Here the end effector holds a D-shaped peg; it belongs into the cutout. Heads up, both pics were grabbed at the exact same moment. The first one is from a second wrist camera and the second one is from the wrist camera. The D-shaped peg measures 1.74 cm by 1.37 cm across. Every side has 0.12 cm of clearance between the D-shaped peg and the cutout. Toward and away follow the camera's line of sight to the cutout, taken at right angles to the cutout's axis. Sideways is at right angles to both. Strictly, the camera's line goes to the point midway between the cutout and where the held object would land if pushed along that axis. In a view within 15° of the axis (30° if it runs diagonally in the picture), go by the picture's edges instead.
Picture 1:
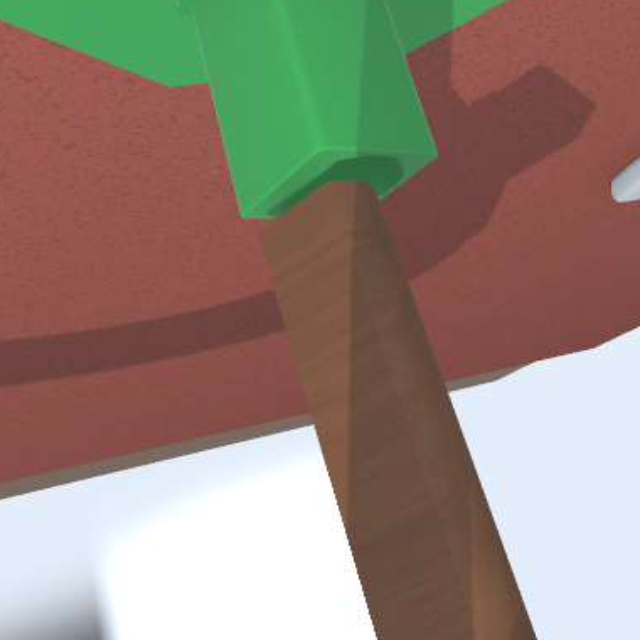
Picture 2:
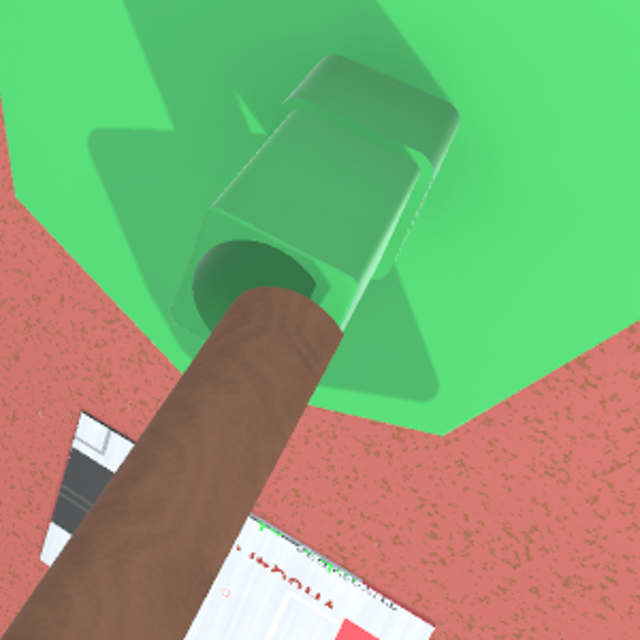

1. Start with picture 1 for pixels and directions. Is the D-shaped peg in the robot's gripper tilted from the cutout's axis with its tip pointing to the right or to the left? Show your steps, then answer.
Tip at [316, 210]
50 mm back along its center line: [436, 577]
If it were straight, that would be at [419, 583]
The difference has a component of 18.4 px to the right
At about 8.55 px/mm, that's 18.4 / 8.55 = 2.2 mm
Its rear end leans asin(2.2 / 50) = 3° that way, so its tip points to the left
Answer: Left
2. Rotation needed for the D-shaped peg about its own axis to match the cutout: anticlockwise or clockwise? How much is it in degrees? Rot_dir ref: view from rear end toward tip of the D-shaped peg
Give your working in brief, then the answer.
Across its tip, its midline runs from [276, 239] to [359, 180]
Matched to the cutout, that would run from [286, 239] to [349, 179]
So it's rolled about 12° clockwise
Answer: Anticlockwise, 12 degrees
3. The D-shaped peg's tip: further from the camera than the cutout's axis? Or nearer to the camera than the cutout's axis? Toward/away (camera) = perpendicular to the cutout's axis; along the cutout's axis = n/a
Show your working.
Picture 1: tip at [316, 210], cutout at [341, 186]
Picture 2: tip at [286, 342], cutout at [257, 303]
Let g be the gap along the axis, d the offset away from picture 1's camera, and s the offset to the right in picture 1
s ≈ -4.3 mm
In picture 1 it looks 2.3 mm out along the axis: 0.93 g + 0.36 d + 0.01 s = 2.3
In picture 2 it looks 2.0 mm out along the axis: 0.61 g - 0.53 d + 0.59 s = 2.0
Solving: g = 4.0 mm, d = -3.9 mm
Answer: Nearer
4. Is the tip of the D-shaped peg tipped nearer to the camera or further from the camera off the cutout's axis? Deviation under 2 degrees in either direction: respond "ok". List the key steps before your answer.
If it were straight, the D-shaped peg would be seen about 70° from end-on
It's seen about 67° from end-on
Its rear end leans 70 - 67 = 3° nearer to the camera, so its tip points further from the camera
Answer: Further
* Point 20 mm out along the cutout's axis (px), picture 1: [378, 313]
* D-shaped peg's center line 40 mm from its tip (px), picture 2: [160, 555]
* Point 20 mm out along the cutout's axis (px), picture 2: [204, 383]
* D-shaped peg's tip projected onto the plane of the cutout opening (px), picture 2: [295, 326]
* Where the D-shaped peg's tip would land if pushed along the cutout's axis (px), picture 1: [309, 185]
